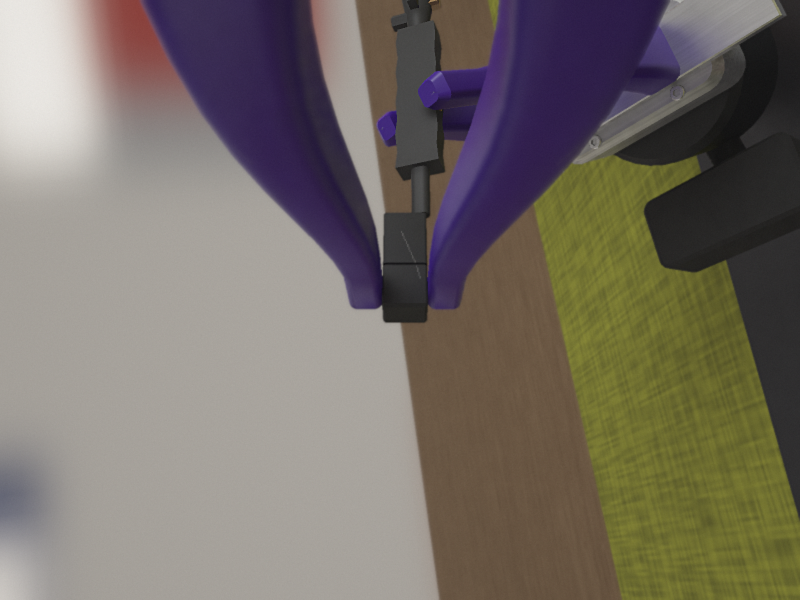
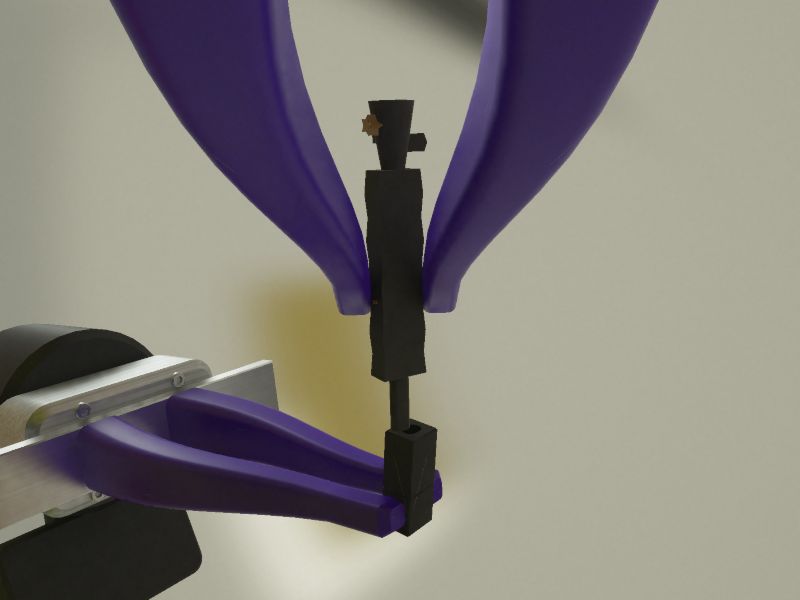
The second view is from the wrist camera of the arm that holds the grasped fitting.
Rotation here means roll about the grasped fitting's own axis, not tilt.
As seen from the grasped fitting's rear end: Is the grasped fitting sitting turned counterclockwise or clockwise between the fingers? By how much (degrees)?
counterclockwise, 31.6°
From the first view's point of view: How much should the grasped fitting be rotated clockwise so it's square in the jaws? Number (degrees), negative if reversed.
-31.6
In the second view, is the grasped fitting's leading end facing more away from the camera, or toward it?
away
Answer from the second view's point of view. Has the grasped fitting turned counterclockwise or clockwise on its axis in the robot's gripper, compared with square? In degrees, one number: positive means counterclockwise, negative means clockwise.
31.6
